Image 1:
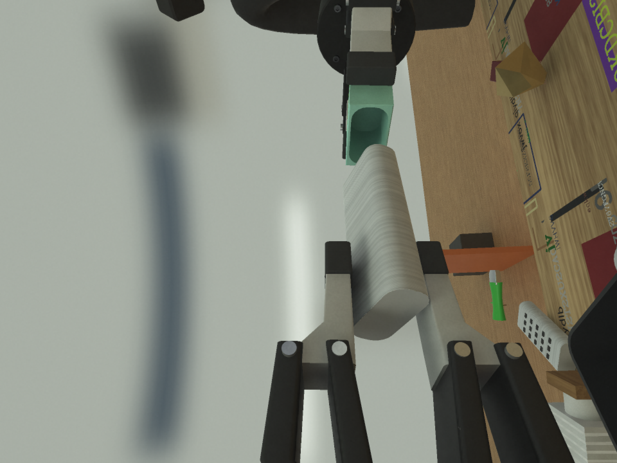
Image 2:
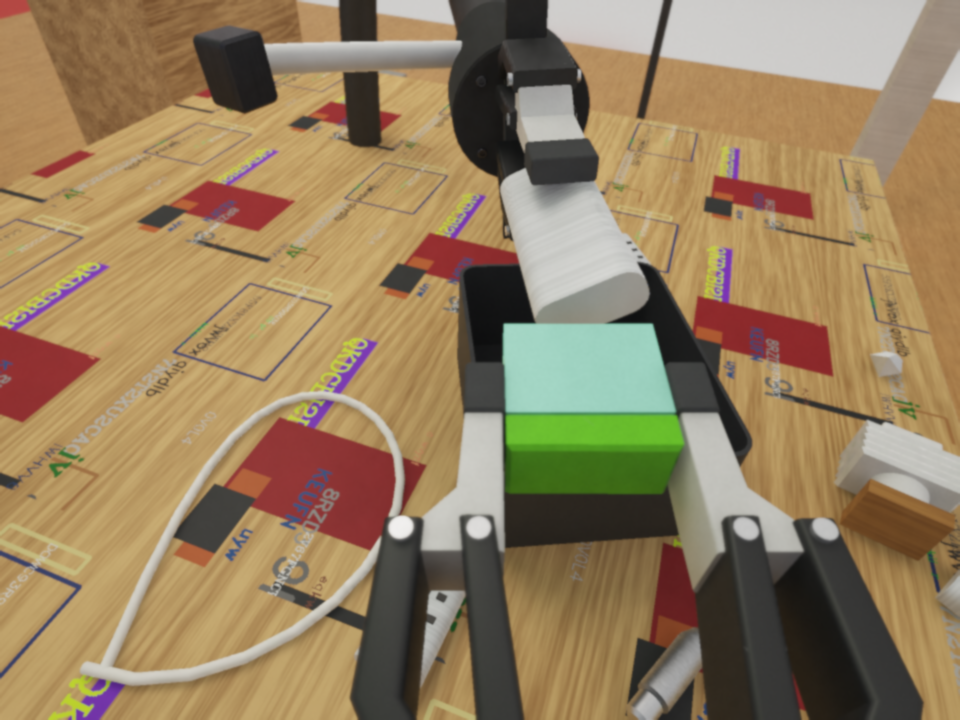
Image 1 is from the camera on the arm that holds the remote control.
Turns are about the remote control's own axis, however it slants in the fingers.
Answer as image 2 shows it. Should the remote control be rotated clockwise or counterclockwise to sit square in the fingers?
Clockwise
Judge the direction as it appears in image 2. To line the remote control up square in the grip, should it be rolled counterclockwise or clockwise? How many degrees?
Clockwise, 24 deg
